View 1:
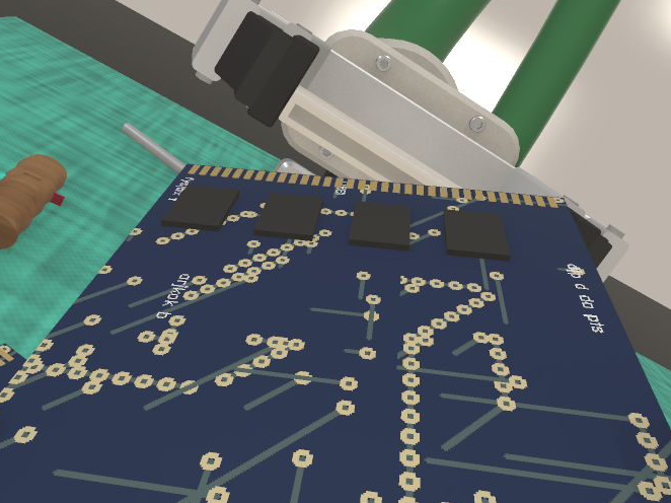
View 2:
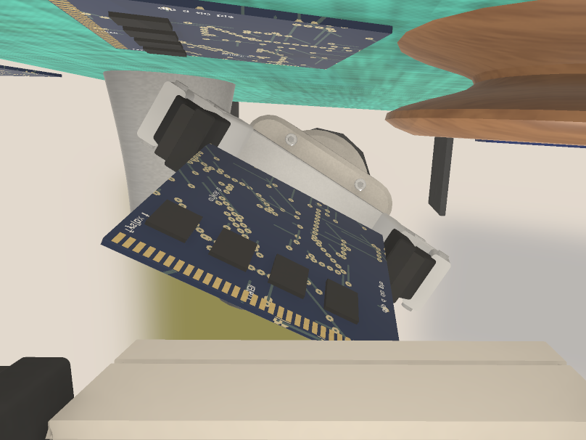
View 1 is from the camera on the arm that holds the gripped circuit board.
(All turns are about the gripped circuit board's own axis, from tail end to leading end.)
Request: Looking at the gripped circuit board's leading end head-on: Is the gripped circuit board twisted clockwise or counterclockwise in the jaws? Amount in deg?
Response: counterclockwise, 1.8 deg
